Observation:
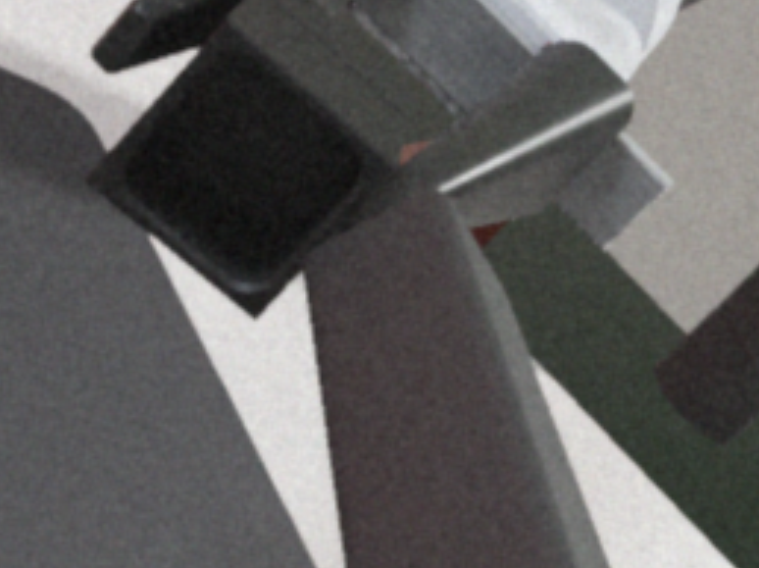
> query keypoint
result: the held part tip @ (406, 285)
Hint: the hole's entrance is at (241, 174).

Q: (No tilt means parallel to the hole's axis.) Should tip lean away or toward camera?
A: away
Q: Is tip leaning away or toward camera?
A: toward
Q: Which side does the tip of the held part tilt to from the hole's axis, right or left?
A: left
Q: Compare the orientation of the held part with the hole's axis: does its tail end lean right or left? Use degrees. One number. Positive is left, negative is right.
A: -10
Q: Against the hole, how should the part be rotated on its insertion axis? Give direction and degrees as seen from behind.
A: Anticlockwise 19°
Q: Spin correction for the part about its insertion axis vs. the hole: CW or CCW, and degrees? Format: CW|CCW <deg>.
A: CCW 19
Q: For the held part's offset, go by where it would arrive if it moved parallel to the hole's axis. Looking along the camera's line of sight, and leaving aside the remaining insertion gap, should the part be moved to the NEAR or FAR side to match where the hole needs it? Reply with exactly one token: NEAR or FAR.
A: NEAR
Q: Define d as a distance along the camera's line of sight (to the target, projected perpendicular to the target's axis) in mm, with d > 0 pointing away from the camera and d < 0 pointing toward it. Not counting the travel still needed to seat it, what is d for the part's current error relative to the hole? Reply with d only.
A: 4.4
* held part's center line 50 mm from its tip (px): (471, 529)
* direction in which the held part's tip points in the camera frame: [-0.20, -0.42, 0.88]
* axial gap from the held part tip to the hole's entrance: 6.7 mm
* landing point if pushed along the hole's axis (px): (408, 267)
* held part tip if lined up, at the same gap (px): (233, 189)
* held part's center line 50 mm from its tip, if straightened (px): (382, 466)
